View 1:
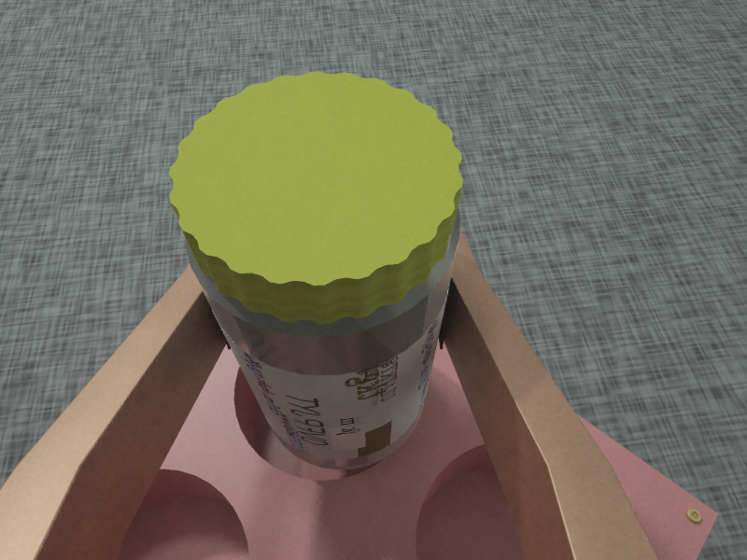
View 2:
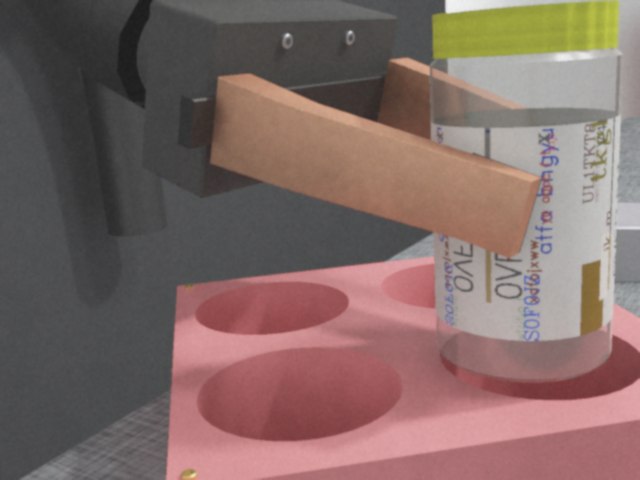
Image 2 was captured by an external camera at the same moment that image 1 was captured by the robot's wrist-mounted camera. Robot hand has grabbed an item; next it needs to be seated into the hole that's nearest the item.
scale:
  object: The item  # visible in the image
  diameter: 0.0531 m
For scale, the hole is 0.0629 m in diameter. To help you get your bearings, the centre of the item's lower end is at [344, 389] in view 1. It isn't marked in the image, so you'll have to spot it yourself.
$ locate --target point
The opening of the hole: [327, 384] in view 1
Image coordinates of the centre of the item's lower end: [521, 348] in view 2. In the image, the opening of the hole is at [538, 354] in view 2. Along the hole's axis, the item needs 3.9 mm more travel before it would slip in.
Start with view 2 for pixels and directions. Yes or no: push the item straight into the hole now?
No. Move the item 5.4 mm to the right and 4.3 mm away from the viewer. Then push it straight in.
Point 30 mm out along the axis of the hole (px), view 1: [319, 345]
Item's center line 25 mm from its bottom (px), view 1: [340, 356]
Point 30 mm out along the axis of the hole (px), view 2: [539, 265]
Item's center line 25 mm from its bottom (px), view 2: [521, 273]
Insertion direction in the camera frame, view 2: [0.07, 0.97, 0.25]
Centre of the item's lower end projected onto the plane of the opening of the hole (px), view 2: [521, 359]
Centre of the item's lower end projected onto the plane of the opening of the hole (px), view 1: [345, 393]
